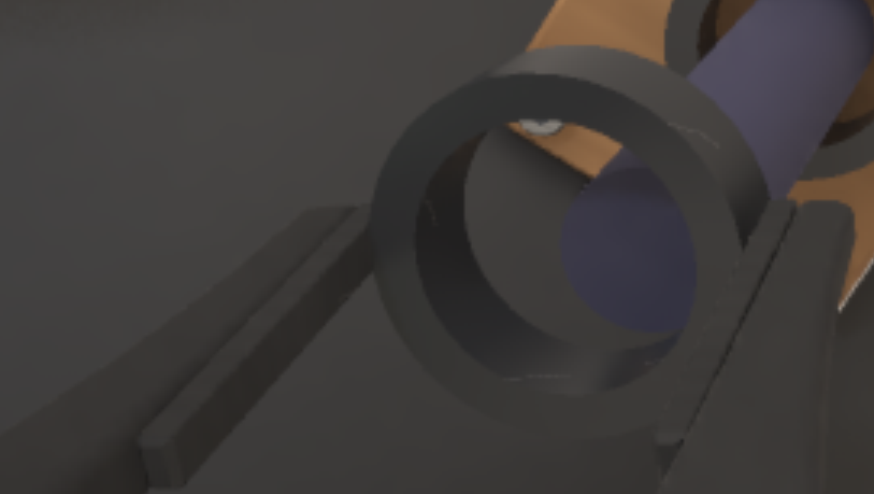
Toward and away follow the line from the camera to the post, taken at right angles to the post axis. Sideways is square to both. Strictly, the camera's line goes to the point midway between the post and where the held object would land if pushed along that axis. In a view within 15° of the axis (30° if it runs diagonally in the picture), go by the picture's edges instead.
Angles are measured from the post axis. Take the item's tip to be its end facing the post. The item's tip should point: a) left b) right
a
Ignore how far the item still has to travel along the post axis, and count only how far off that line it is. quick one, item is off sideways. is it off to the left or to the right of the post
to the left
